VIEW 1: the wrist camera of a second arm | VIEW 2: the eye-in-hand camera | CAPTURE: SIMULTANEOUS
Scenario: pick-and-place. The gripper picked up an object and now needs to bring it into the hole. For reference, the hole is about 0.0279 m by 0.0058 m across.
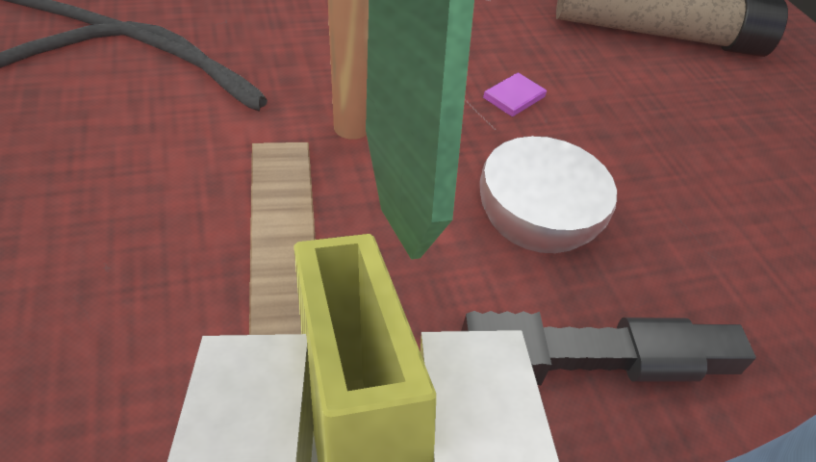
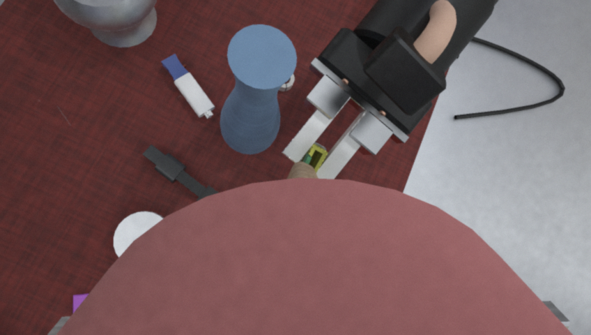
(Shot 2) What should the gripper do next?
Swing the object's rear end 2° toward the bottom of the picture, pivoting on its leading end. Roll it 4° clockwise, as seen from its rear end. Move the object 6.3 mm to the right. Then push it straight in.
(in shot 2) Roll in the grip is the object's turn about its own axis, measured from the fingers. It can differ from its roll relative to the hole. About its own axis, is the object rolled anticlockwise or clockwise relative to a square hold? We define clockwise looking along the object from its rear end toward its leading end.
Clockwise
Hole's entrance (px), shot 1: [353, 305]
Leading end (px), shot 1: [399, 232]
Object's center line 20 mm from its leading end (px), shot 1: [409, 59]
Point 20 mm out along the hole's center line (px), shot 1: [346, 143]
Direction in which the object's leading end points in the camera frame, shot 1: [-0.06, 0.87, 0.48]
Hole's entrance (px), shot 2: [309, 169]
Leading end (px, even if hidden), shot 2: [300, 169]
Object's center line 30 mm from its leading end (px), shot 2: [300, 175]
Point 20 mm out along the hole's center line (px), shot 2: [310, 174]
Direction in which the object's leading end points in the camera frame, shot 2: [0.01, -0.10, 0.99]
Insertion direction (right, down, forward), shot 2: [-0.03, -0.14, 0.99]
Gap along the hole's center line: 7.7 mm
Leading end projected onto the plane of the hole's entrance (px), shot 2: [299, 168]
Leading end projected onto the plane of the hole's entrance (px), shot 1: [399, 288]
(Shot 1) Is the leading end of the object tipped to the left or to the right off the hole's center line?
Left
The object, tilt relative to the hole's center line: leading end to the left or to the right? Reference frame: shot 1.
Left
